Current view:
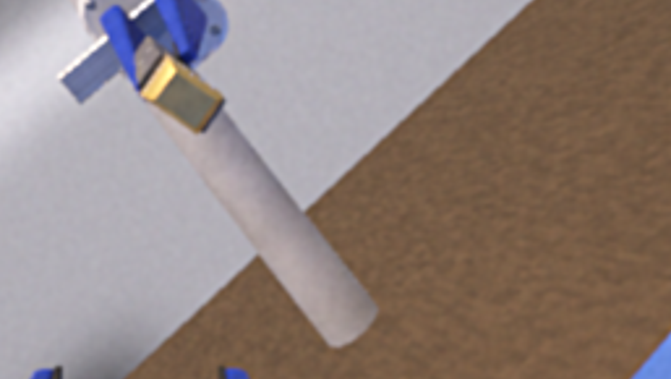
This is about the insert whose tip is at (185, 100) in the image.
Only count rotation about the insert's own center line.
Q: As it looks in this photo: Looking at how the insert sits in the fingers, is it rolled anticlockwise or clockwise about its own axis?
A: anticlockwise

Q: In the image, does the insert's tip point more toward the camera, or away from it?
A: toward
